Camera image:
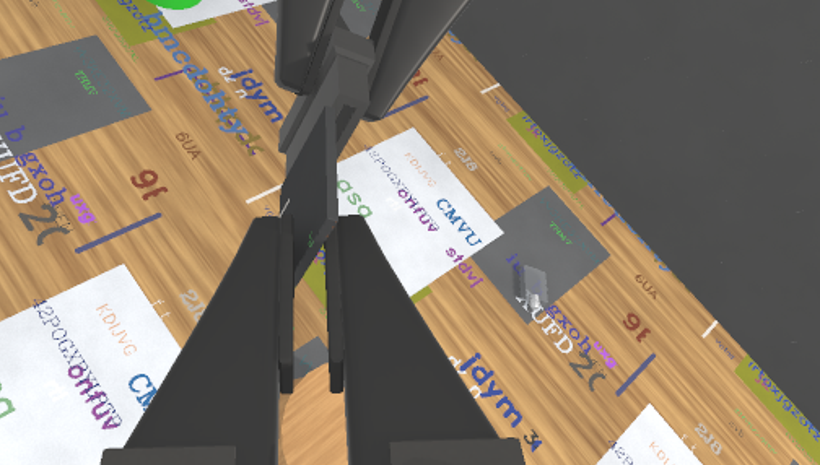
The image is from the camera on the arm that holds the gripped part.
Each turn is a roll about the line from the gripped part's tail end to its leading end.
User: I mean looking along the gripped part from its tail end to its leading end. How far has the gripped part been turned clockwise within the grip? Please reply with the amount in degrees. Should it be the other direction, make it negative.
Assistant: 23.8

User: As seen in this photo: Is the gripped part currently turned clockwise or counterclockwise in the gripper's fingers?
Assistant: Clockwise

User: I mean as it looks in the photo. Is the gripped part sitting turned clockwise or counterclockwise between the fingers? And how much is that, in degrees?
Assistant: 23.8° clockwise
